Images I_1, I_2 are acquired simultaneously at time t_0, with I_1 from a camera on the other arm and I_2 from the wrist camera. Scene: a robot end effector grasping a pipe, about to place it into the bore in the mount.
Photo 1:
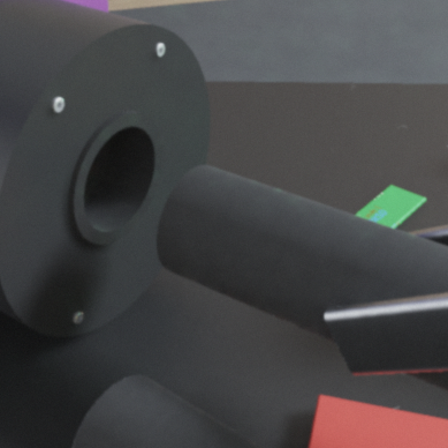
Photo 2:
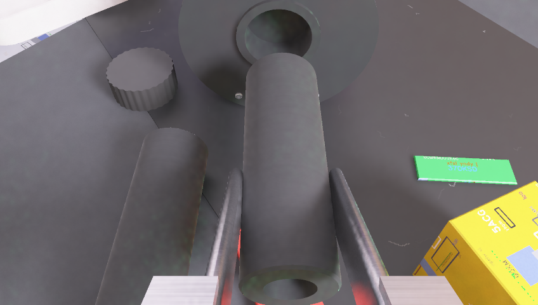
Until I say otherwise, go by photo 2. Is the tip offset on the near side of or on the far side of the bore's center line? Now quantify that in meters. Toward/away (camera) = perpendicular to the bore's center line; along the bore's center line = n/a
0.0052 m to the far side

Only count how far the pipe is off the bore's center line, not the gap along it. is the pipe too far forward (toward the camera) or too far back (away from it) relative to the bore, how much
too far back, 5.2 mm

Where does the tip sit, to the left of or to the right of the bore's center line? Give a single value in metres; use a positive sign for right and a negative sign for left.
0.0010

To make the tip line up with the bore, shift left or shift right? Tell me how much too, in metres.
0.0010 m left

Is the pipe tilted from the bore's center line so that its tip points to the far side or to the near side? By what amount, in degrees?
1° to the far side

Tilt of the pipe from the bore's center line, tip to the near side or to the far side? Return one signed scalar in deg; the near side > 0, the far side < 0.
-1

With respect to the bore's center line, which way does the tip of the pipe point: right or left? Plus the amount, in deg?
1° left
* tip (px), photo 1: (190, 219)
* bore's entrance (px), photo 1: (120, 179)
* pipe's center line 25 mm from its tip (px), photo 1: (255, 243)
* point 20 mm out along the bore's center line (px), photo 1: (167, 198)
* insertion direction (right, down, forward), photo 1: [-0.78, -0.33, 0.53]
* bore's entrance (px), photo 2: (278, 39)
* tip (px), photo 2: (281, 81)
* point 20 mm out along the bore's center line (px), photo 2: (278, 62)
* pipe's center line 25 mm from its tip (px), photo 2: (282, 115)
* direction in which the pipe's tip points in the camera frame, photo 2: [-0.01, -0.77, 0.63]
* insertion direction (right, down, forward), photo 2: [0.00, -0.79, 0.62]
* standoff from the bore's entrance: 0.0289 m
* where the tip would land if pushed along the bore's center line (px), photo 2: (280, 46)
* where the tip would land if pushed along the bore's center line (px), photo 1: (123, 191)
